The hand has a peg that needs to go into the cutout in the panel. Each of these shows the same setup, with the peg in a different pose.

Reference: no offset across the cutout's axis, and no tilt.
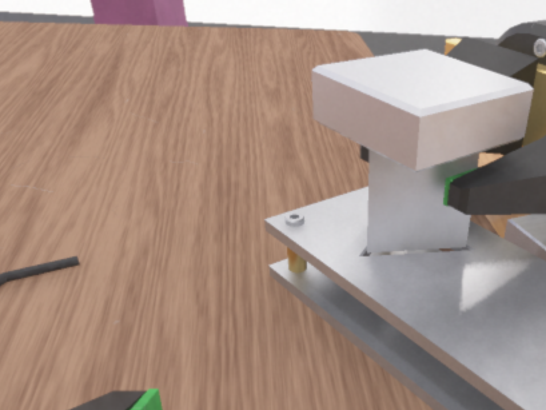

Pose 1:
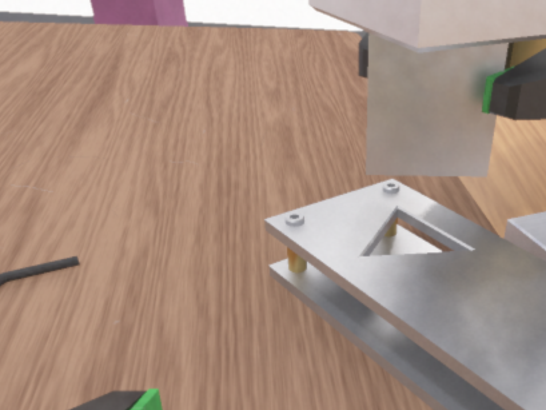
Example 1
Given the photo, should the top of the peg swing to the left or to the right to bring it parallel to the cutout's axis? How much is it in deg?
0 deg
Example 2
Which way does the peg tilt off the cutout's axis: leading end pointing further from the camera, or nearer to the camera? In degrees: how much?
0 deg
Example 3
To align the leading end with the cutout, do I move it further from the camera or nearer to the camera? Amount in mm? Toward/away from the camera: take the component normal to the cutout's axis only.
11.2 mm further
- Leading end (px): (422,161)
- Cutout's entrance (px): (410,235)

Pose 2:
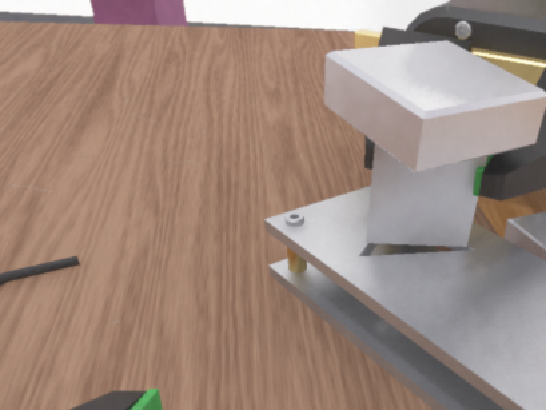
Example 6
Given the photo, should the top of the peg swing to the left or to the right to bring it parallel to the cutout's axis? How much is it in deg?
4 deg left
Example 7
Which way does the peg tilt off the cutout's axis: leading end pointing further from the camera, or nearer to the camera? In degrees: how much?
4 deg further
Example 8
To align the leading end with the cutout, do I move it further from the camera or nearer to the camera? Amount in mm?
0.5 mm nearer
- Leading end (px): (413,228)
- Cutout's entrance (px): (410,235)

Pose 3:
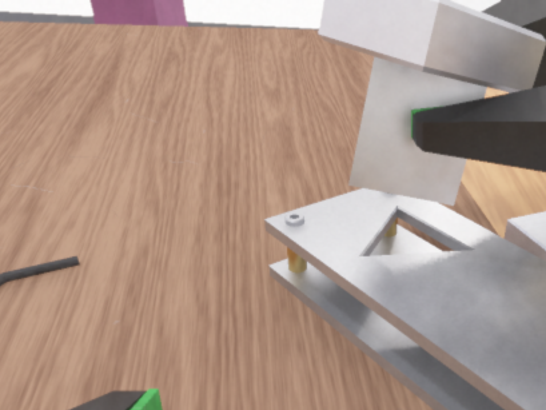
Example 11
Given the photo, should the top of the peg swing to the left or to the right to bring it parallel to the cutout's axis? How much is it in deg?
10 deg left
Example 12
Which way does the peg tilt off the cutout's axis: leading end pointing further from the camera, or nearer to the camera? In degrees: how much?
13 deg nearer
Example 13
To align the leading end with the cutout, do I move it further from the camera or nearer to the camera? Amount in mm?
1.9 mm further
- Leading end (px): (396,187)
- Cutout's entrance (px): (410,235)

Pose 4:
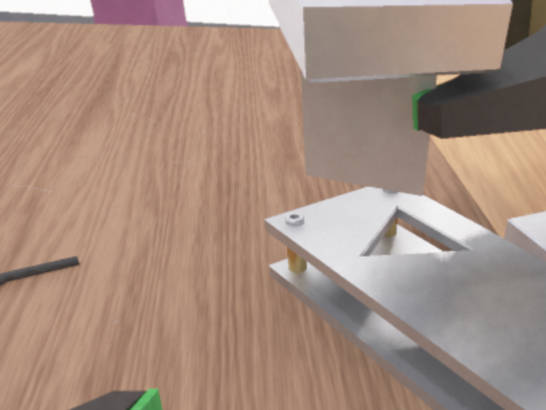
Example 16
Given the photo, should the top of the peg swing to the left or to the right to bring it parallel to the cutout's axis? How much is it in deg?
1 deg left
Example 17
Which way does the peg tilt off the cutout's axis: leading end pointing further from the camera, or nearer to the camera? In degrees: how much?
8 deg further
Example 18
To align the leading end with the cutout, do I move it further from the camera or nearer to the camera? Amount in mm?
10.1 mm further
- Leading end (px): (371,168)
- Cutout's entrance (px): (410,235)

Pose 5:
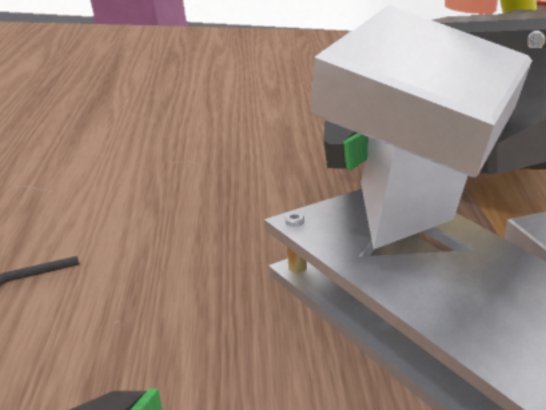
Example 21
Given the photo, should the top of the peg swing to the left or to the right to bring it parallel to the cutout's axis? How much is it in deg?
8 deg left
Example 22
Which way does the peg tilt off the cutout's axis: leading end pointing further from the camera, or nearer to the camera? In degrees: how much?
9 deg further
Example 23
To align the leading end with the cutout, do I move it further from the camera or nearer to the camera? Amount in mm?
4.6 mm further
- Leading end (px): (396,216)
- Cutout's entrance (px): (410,235)

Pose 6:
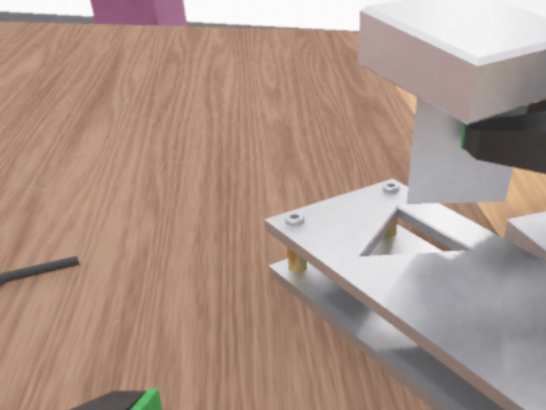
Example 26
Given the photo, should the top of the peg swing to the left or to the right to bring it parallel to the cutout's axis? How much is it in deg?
2 deg left
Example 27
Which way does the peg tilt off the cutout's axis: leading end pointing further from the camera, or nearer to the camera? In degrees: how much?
5 deg further
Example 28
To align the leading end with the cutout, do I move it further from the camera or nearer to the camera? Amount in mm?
5.9 mm nearer
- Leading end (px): (449,187)
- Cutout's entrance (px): (410,235)

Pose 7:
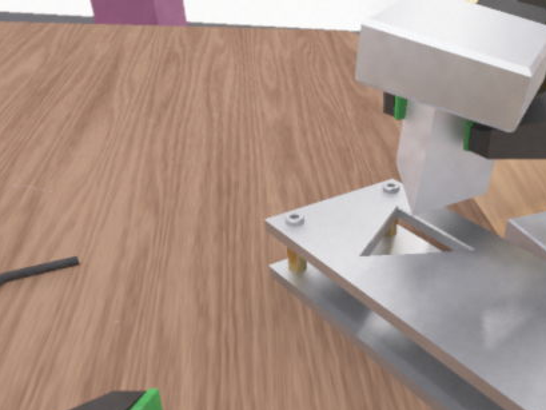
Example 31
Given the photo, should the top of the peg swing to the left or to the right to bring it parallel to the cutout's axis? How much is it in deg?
6 deg left
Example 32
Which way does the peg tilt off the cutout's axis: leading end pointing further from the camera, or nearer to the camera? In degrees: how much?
5 deg further
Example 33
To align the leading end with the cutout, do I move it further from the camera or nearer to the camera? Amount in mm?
4.9 mm nearer
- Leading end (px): (431,189)
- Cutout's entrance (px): (410,235)
